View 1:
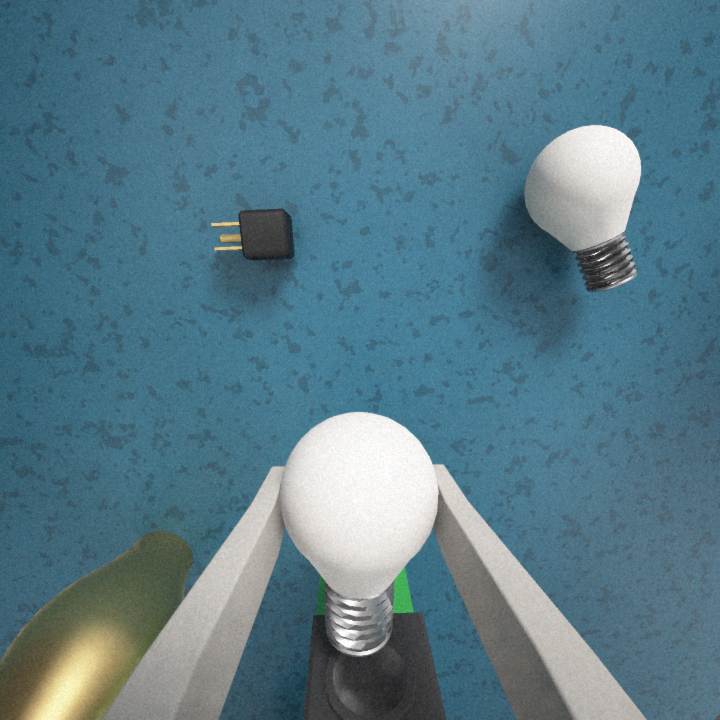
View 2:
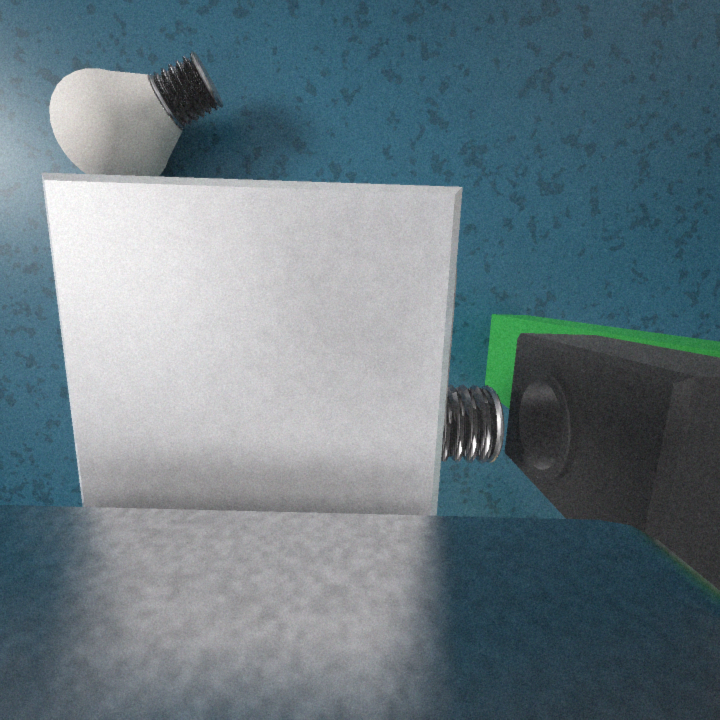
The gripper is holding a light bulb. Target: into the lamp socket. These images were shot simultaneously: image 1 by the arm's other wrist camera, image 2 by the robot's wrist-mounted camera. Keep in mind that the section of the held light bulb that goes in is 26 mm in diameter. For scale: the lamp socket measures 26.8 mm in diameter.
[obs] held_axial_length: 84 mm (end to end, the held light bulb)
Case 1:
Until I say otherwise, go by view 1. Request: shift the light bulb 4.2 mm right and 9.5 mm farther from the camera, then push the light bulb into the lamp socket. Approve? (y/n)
No. That move goes the wrong way. Shift the light bulb 4.2 mm right and 9.5 mm closer to the camera. Then slide it straight in.
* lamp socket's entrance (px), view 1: (370, 674)
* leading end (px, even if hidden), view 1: (359, 625)
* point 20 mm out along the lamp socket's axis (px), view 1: (370, 630)
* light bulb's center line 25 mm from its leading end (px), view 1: (359, 570)
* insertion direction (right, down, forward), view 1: [0.00, 0.97, 0.24]
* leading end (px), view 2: (490, 423)
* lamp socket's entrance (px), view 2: (538, 424)
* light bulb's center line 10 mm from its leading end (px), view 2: (460, 423)
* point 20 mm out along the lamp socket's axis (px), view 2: (472, 422)
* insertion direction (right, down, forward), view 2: [1.00, 0.03, 0.01]
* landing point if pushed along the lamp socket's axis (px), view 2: (522, 424)
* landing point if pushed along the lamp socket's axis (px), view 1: (359, 648)
